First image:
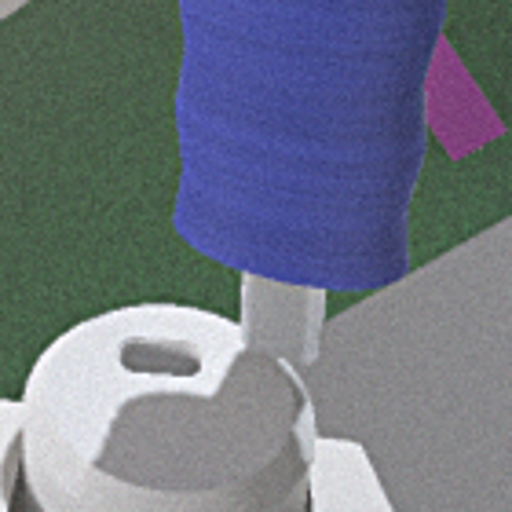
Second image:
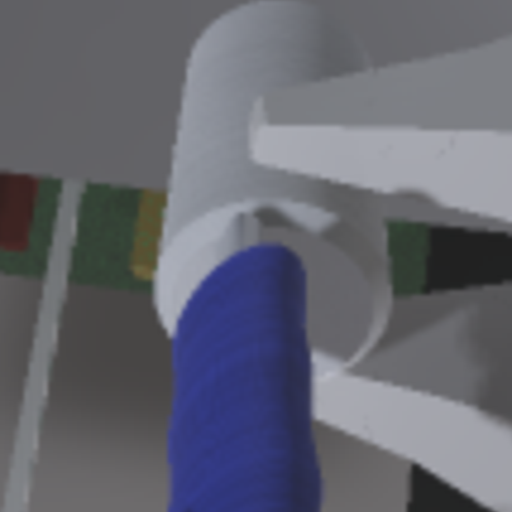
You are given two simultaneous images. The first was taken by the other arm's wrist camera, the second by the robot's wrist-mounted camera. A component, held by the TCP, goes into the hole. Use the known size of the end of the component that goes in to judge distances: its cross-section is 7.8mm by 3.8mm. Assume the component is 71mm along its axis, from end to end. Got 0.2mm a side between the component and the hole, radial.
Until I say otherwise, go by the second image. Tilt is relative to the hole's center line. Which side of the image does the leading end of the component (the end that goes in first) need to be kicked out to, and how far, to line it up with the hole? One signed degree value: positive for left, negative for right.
-3.0°
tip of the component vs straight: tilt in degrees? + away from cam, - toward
-2.4°
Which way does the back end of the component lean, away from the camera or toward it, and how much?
Away from the camera, 2.4 degrees.
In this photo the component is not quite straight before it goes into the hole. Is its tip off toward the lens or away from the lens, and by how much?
Toward the lens, 2.4°
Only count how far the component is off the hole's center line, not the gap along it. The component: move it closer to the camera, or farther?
Farther
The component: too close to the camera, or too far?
Too close
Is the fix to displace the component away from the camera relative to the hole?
Yes
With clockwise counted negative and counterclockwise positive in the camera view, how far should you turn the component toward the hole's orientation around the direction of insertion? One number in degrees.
+17.4°
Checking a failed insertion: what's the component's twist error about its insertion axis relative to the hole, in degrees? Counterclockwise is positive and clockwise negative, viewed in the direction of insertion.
-17.4°
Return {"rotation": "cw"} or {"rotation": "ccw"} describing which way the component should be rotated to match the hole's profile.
{"rotation": "ccw"}
